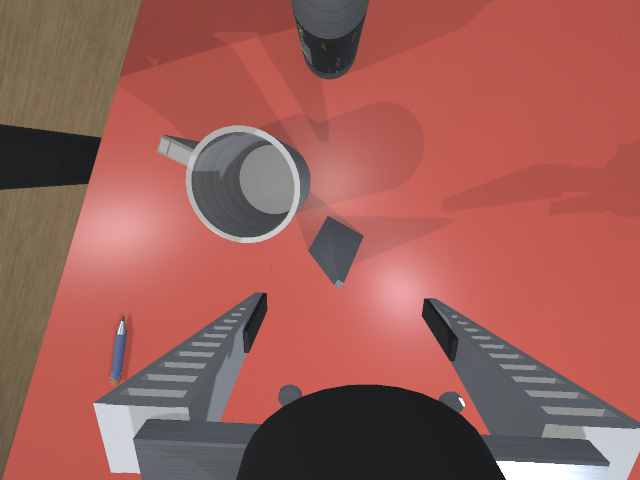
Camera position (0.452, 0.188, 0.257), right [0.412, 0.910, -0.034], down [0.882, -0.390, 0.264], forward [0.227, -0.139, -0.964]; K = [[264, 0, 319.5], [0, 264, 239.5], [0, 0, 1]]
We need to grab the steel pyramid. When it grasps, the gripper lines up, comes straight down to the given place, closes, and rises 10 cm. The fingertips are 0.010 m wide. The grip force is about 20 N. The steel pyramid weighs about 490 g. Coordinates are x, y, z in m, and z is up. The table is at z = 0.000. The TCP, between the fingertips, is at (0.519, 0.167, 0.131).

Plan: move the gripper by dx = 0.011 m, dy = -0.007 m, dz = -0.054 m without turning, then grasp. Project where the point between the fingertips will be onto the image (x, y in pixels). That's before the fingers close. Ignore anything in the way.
(337, 283)

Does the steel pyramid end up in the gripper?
No.
